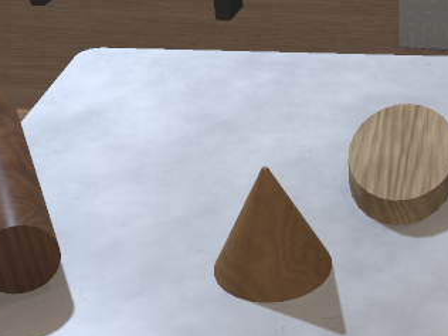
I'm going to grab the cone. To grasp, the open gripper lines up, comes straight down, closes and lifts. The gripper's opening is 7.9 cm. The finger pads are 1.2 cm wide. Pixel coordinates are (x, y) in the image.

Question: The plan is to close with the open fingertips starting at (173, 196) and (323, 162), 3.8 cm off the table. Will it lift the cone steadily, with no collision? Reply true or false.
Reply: false
